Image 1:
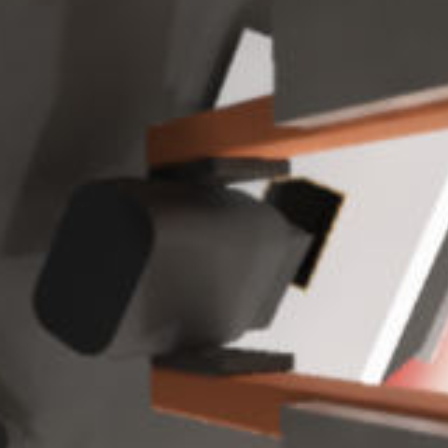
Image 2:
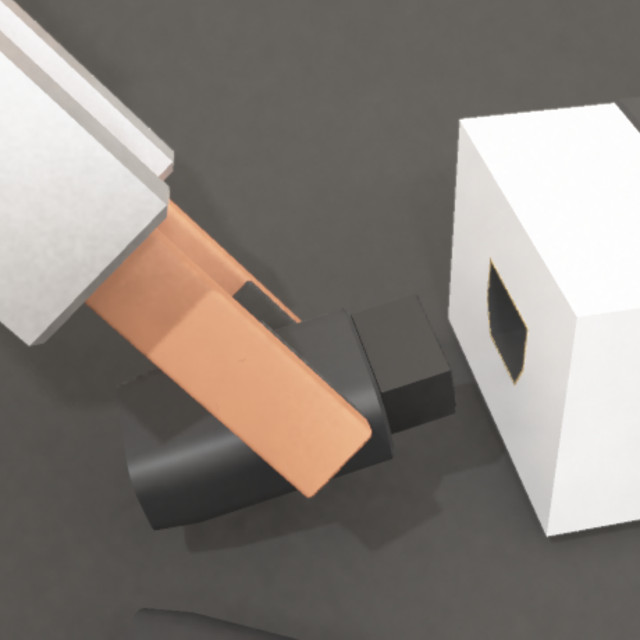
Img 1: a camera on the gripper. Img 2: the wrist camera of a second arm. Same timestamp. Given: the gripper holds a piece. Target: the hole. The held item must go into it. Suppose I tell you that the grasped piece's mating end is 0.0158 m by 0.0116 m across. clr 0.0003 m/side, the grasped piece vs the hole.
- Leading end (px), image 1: (260, 265)
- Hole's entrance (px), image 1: (290, 228)
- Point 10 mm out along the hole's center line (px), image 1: (273, 230)
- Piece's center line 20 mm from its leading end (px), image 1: (193, 266)
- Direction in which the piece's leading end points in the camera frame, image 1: [0.55, 0.00, 0.83]
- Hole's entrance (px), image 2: (505, 326)
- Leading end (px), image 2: (439, 358)
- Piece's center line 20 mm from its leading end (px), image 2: (302, 402)
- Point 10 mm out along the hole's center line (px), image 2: (439, 335)
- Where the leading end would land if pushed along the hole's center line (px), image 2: (517, 347)
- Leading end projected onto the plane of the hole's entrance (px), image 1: (281, 261)

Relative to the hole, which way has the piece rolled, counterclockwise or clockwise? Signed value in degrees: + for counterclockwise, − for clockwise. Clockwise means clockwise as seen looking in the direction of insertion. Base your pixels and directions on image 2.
-4

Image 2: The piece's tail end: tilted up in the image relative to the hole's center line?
No

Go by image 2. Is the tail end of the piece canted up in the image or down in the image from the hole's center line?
Down

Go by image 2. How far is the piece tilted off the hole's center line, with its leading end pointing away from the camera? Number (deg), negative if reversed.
-6

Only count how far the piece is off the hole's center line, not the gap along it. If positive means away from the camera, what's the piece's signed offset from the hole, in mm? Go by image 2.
-5 mm

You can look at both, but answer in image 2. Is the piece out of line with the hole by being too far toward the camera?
Yes
